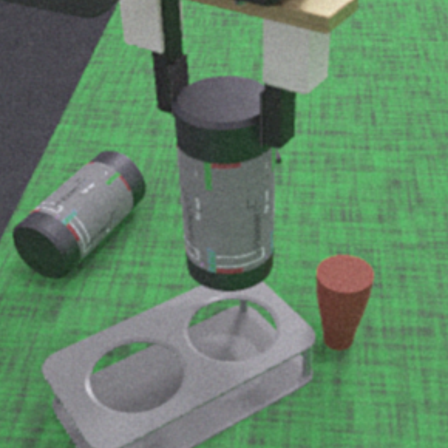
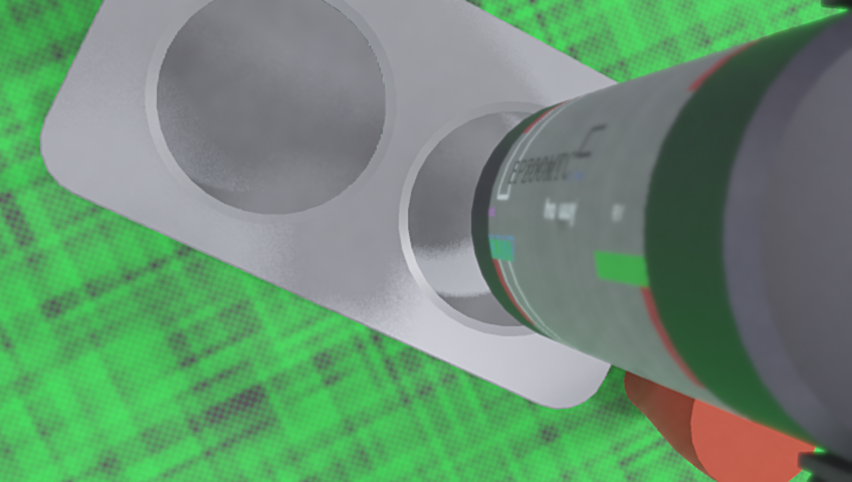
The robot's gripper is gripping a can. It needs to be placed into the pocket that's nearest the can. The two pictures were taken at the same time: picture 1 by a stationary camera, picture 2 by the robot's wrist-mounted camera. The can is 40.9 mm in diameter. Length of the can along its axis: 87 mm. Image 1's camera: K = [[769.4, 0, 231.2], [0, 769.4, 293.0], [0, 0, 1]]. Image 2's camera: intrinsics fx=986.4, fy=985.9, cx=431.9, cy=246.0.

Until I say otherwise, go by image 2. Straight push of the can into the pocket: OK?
Yes. It's lined up and straight, so slide it straight in.
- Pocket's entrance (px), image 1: [231, 327]
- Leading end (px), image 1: [230, 265]
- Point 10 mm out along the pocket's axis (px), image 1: [231, 313]
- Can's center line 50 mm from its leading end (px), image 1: [227, 177]
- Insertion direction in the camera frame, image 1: [0.02, 0.73, 0.68]
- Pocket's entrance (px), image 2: [514, 219]
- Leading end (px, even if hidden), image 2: [586, 222]
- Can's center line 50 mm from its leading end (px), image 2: [735, 228]
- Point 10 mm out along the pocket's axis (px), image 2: [529, 219]
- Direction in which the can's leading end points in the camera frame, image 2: [-0.20, -0.04, 0.98]
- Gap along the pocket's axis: 41 mm
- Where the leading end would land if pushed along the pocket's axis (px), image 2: [516, 219]
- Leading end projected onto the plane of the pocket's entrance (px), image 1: [232, 327]
